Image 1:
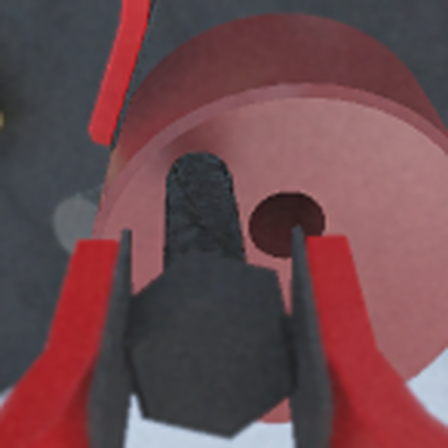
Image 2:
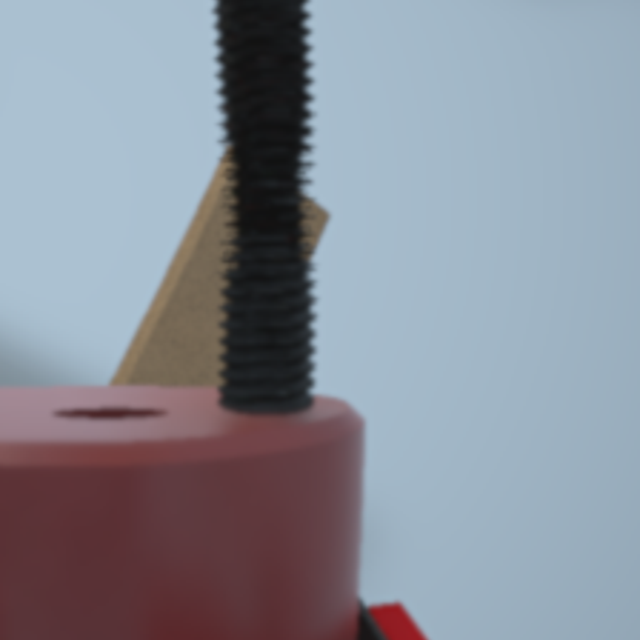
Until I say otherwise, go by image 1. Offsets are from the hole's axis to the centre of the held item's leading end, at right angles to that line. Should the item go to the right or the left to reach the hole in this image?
The right
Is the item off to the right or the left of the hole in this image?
The left
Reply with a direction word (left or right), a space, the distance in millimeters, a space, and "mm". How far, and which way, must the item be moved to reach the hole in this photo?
right 10.1 mm
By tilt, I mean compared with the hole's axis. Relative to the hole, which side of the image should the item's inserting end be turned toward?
Right
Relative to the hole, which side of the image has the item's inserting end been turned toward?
Left
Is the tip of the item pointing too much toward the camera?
No
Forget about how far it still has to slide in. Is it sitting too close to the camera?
Yes
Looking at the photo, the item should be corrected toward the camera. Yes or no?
No
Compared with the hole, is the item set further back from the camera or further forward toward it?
Further forward
